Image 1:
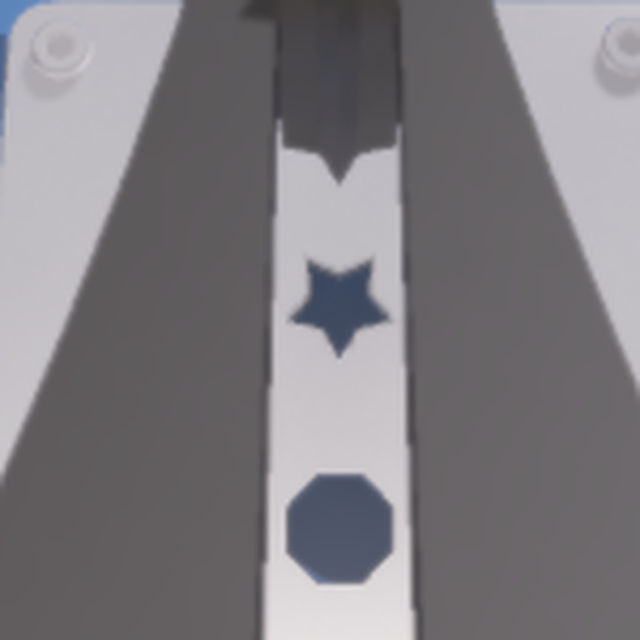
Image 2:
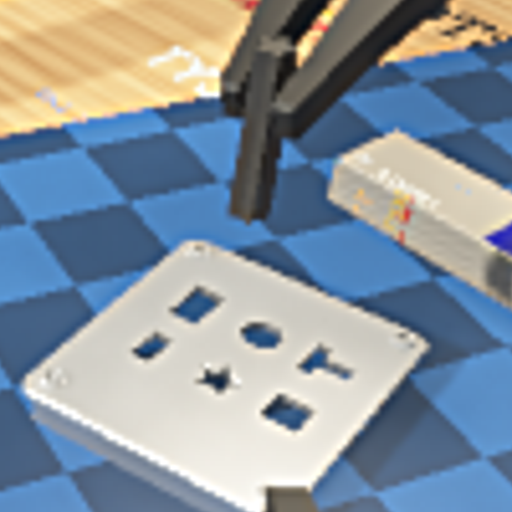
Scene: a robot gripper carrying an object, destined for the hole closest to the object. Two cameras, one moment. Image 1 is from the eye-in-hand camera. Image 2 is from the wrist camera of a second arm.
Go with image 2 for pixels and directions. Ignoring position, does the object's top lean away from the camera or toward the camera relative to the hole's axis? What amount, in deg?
0°
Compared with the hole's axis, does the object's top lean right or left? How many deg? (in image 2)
0°
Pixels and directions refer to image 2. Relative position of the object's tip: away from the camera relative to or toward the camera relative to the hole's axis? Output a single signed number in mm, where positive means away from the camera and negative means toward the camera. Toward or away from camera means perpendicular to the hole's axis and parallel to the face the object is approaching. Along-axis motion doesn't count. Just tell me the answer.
-0.1
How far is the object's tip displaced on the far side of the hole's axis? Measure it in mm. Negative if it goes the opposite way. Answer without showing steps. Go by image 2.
-0.1
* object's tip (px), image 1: [339, 130]
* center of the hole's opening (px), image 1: [339, 302]
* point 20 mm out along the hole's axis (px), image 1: [339, 234]
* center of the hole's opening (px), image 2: [218, 378]
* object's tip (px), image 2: [247, 213]
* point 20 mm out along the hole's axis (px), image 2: [230, 308]
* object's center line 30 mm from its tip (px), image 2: [270, 81]
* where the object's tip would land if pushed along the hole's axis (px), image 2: [218, 378]
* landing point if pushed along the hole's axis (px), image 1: [339, 302]
